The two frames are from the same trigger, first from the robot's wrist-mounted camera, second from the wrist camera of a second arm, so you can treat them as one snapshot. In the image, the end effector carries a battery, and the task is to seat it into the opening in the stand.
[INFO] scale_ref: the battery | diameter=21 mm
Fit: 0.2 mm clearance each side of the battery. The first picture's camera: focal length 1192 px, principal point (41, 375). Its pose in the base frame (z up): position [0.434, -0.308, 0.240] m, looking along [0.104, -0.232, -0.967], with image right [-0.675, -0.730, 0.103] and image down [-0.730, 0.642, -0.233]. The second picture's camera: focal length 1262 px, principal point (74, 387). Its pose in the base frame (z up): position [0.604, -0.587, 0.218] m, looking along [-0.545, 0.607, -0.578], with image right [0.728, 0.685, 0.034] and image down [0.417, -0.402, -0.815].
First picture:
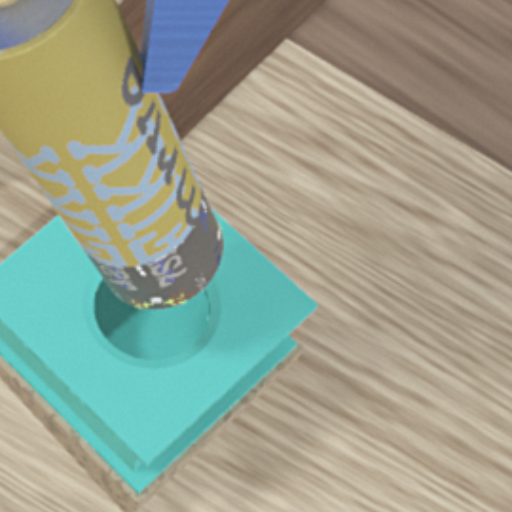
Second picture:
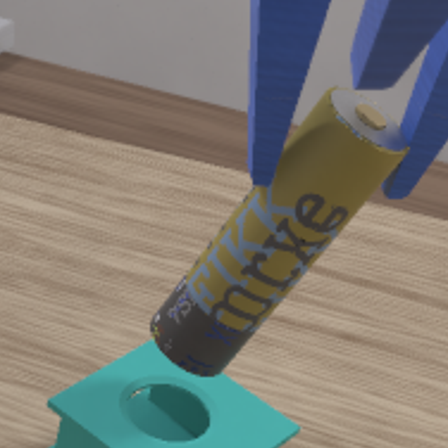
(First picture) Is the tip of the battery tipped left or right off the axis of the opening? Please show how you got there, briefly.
Tip at (162, 253)
50 mm back along its center line: (63, 81)
If it were straight, that would be at (197, 80)
The difference has a component of 132.3 px left
At about 7.73 px/mm, that's 132.3 / 7.73 = 17.1 mm
Its rear end leans asin(17.1 / 50) = 20° that way, so its tip points right
So: right
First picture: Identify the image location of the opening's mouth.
(151, 303)
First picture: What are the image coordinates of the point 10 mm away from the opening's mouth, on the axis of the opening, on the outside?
(156, 281)
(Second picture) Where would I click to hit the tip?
(187, 344)
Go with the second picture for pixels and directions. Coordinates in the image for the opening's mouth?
(169, 409)
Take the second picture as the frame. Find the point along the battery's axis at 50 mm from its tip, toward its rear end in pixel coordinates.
(311, 191)
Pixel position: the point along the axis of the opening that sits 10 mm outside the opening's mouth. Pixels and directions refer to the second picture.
(177, 379)
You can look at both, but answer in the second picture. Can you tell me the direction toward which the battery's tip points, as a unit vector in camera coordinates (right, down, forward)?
[-0.48, 0.64, 0.60]
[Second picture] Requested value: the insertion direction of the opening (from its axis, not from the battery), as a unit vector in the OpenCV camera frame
[-0.15, 0.74, 0.66]
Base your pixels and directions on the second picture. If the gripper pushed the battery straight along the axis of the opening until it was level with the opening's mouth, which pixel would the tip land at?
(169, 409)
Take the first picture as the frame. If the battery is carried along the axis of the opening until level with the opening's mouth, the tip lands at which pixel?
(151, 303)
